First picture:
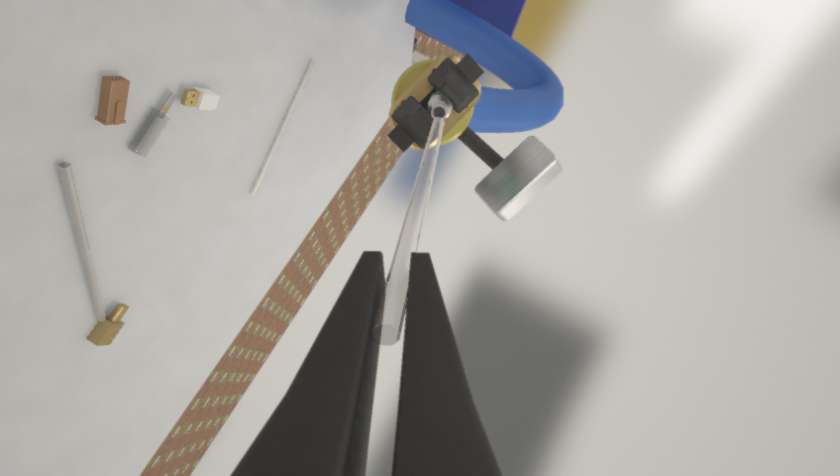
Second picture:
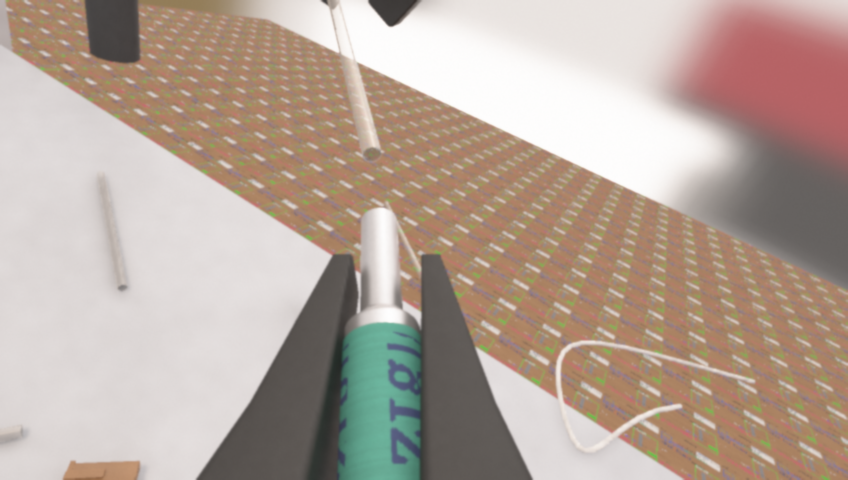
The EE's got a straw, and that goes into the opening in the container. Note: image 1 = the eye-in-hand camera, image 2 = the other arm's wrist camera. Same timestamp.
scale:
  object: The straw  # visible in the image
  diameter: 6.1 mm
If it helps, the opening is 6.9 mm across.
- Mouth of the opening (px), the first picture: [439, 112]
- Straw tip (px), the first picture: [438, 122]
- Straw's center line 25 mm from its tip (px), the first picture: [435, 136]
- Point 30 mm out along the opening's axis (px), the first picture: [438, 118]
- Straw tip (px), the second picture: [372, 154]
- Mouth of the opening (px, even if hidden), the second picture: [379, 221]
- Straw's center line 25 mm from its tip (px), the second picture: [361, 111]
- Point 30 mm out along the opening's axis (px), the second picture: [377, 158]
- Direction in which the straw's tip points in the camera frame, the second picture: [0.23, 0.73, -0.64]
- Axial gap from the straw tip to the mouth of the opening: 29.7 mm
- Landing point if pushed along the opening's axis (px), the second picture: [373, 217]
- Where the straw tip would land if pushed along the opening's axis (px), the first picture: [439, 116]
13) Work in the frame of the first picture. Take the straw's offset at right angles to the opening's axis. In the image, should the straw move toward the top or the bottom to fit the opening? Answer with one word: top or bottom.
top
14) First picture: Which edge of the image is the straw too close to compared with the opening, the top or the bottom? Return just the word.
bottom
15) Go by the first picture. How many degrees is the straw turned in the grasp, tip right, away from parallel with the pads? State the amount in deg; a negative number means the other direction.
4
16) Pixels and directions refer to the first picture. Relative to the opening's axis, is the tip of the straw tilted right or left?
Right
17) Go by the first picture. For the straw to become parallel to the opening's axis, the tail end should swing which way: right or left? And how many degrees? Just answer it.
3° right
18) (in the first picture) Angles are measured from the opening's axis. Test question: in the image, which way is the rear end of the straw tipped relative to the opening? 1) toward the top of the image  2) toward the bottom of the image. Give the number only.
2
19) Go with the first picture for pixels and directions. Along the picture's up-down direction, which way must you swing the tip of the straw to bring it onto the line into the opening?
Downward
